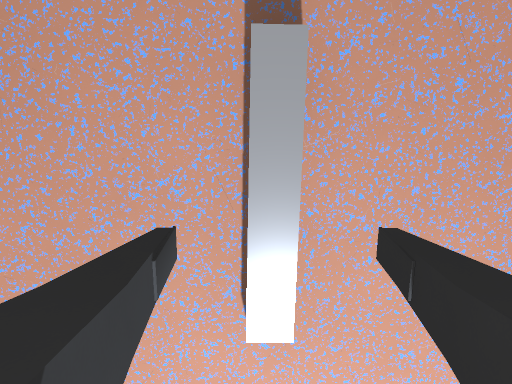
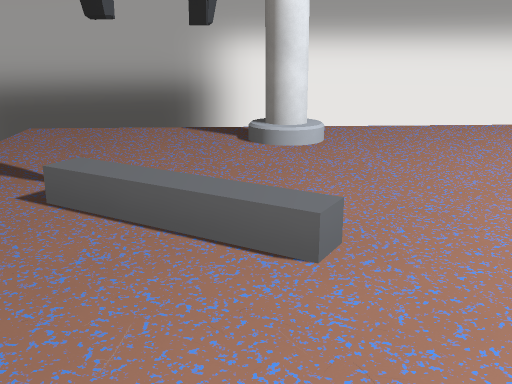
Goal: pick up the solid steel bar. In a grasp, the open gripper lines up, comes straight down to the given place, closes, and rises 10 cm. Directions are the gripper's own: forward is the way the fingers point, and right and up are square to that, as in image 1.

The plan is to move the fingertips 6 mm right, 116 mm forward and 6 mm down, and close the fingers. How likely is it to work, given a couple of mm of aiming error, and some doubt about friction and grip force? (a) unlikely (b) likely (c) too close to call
b

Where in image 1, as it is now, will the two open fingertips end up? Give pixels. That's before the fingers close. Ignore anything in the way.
[217, 190] and [333, 190]

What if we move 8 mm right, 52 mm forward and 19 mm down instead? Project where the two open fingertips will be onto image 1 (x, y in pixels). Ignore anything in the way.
[210, 240] and [358, 240]
